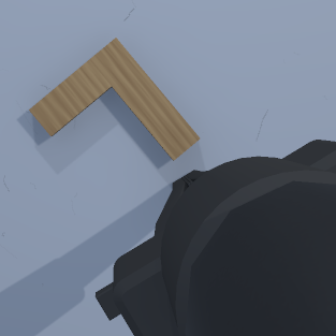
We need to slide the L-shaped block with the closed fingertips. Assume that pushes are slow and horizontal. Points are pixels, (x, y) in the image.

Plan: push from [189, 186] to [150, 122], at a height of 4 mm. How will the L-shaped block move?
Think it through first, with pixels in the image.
In the image, it goes mostly up.
The center of mass is at [116, 98].
The push's line passes right of the center of mass.
Pushing up, right of the center of mass, turns it counterclockwise.
Answer: It slides, and turns counterclockwise by about 10° (seen from above).
